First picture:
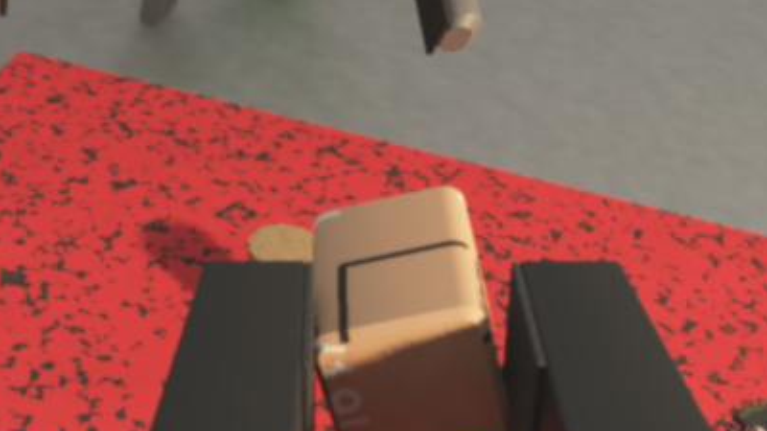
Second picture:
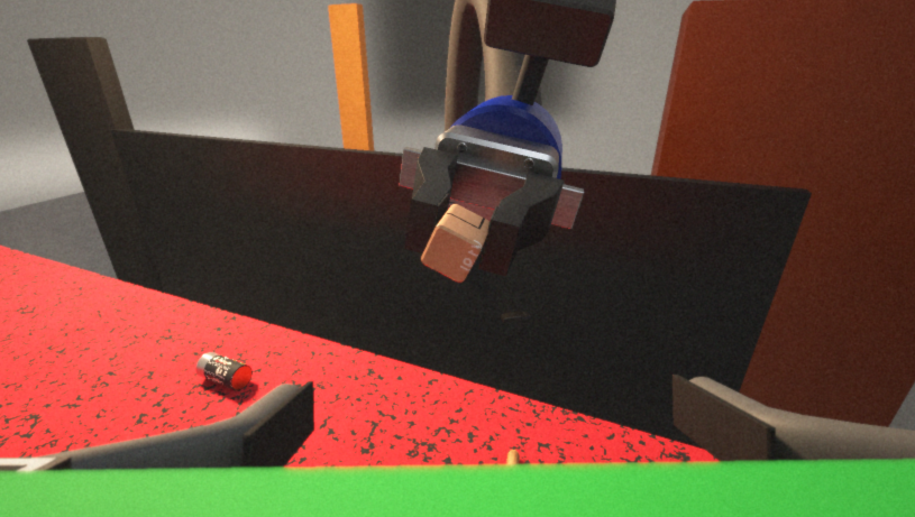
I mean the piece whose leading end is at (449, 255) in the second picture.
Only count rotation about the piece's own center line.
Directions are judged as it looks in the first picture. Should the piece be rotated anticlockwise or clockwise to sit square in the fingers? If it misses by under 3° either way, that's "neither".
Clockwise
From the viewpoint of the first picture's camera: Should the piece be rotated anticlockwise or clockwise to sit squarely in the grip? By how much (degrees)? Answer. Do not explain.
Clockwise, 14°
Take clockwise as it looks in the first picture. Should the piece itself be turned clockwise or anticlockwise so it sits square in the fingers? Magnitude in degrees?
Clockwise, 14°
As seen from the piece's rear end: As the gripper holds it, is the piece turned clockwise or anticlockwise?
Anticlockwise
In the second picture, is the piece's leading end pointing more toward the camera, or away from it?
Toward
